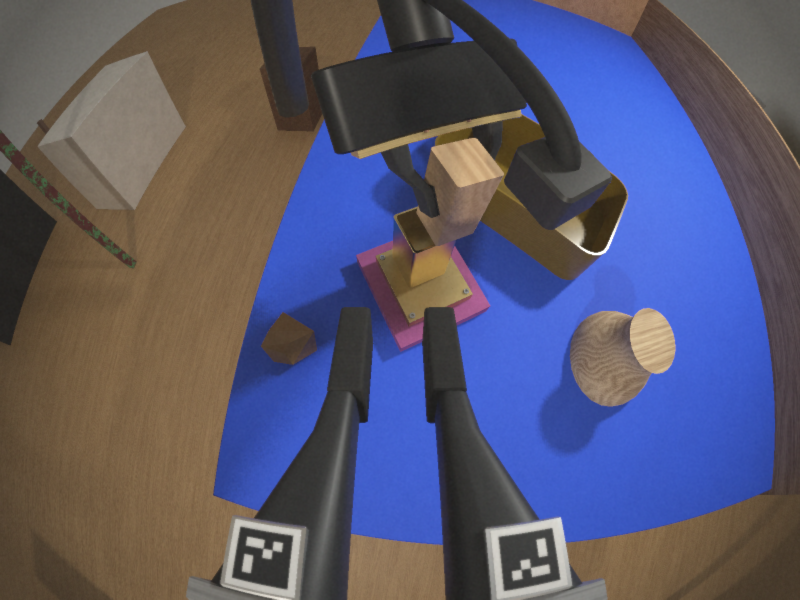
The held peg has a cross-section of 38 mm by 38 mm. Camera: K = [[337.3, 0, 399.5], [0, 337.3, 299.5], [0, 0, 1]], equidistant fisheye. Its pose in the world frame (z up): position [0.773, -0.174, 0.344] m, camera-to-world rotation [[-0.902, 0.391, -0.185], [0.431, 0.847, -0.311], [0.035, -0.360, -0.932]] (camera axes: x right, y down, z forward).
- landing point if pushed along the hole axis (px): (444, 222)
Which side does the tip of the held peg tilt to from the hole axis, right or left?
left
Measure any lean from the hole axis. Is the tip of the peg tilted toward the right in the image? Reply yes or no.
no
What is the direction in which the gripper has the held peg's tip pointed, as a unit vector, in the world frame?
[0.04, -0.04, -1.00]
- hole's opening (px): (425, 225)
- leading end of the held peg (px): (445, 221)
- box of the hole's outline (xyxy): [395, 202, 456, 251]
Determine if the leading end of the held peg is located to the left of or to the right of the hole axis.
right
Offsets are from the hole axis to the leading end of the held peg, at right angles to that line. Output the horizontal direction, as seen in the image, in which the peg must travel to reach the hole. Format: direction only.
left
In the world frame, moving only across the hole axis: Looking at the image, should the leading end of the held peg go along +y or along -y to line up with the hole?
-y
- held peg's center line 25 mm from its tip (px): (451, 204)
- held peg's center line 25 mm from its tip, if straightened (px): (449, 204)
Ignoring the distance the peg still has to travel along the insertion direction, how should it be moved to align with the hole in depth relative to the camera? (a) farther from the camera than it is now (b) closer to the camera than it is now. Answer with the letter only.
b
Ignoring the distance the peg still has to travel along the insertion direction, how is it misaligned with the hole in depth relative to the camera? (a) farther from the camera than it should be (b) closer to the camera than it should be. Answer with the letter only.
a
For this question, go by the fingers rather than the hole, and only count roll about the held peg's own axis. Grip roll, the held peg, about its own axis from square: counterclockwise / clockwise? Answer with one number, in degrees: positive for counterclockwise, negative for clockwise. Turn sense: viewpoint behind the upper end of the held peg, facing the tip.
0
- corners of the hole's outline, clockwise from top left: (395, 216), (434, 202), (456, 235), (415, 251)
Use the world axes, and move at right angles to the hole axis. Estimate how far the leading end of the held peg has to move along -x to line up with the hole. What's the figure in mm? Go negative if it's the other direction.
-16.5
